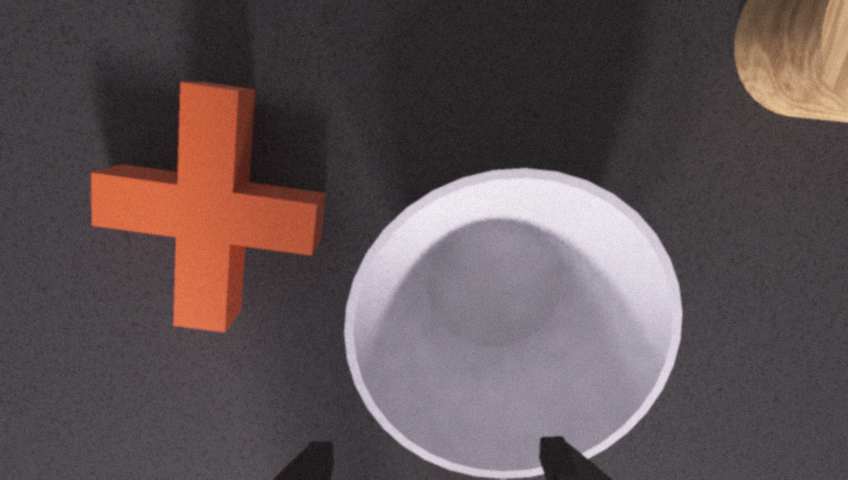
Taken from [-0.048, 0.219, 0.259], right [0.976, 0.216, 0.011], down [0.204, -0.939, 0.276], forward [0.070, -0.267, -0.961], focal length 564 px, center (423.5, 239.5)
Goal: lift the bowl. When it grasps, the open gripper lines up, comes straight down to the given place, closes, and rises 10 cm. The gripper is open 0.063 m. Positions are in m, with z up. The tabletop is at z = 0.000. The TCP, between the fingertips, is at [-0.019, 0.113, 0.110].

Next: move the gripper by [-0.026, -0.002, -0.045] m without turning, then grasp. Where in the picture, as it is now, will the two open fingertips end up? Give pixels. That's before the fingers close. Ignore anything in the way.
[281, 370] and [446, 366]

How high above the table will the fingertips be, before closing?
0.065 m

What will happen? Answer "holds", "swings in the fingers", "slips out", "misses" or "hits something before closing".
misses
